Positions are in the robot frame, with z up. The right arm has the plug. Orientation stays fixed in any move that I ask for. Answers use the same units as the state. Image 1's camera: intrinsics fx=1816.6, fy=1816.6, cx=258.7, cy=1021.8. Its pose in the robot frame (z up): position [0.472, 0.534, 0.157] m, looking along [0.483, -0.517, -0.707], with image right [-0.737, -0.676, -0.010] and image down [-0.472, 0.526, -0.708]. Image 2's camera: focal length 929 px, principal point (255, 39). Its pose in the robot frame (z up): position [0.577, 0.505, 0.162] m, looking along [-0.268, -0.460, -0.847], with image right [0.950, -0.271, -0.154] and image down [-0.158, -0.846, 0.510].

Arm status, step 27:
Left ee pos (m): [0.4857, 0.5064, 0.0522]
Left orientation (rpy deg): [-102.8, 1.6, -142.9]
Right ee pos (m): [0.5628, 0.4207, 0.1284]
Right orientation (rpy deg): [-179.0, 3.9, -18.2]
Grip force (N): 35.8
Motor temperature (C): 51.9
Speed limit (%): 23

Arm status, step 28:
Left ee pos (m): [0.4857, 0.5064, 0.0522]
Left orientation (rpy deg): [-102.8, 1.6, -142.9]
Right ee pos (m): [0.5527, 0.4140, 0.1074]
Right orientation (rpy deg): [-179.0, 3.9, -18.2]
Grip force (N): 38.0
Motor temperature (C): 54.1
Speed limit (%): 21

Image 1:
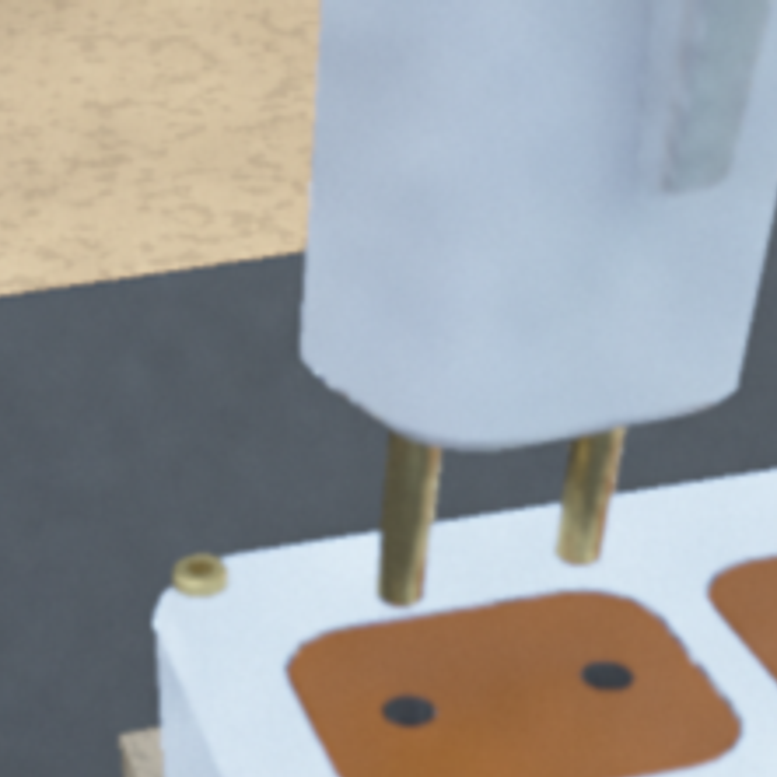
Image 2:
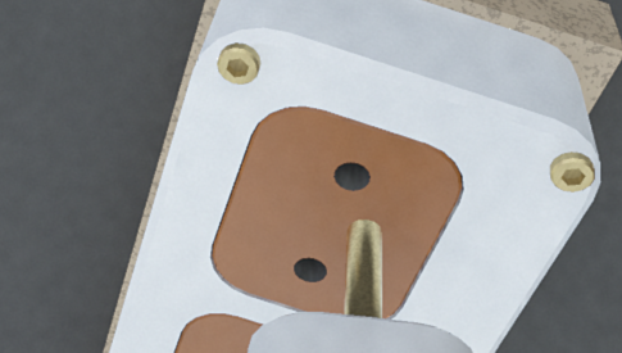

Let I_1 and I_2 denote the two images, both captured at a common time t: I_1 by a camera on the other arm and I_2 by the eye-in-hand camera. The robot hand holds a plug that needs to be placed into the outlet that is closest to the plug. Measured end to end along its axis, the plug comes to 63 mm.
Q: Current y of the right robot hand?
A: 0.4140 m
